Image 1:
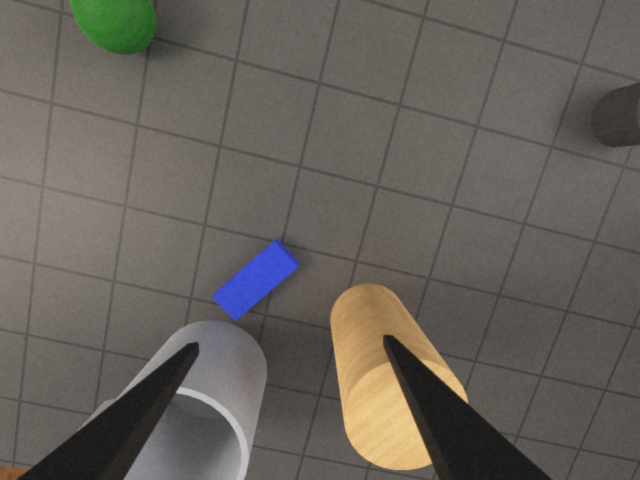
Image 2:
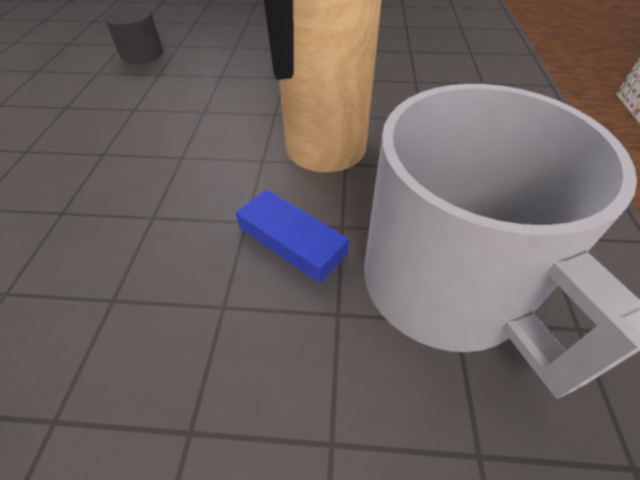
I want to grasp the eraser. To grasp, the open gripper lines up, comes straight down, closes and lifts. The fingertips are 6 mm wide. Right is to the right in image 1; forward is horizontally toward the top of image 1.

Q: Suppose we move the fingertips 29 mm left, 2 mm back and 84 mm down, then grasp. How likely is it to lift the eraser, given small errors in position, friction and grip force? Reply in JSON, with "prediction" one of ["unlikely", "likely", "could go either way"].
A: {"prediction": "could go either way"}
